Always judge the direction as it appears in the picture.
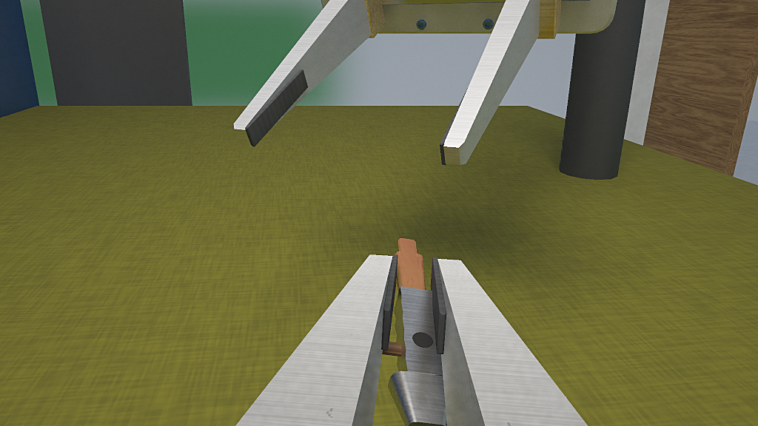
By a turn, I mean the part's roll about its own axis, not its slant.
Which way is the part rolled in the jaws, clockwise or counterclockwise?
clockwise
